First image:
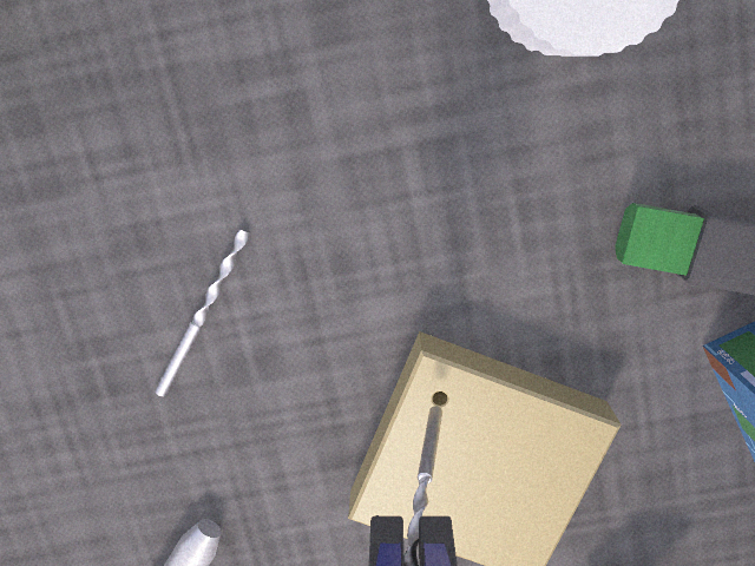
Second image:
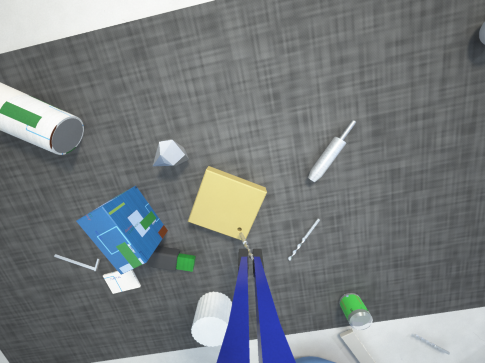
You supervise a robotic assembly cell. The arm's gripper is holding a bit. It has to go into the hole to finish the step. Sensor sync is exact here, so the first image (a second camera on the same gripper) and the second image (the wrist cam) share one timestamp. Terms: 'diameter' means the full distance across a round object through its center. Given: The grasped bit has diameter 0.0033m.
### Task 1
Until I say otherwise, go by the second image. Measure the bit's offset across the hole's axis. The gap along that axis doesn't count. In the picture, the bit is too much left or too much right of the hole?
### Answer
Too much right
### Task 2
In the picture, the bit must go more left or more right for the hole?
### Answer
More left
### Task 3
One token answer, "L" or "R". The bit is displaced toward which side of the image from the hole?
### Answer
R
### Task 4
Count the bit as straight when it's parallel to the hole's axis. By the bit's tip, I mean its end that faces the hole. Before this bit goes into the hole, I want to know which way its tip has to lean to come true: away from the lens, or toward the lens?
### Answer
Toward the lens
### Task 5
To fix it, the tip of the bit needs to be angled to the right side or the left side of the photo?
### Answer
It needs to be angled to the right side.
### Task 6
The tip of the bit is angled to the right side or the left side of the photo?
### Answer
It is angled to the left side.
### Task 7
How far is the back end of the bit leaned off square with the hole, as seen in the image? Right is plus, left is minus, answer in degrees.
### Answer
9°
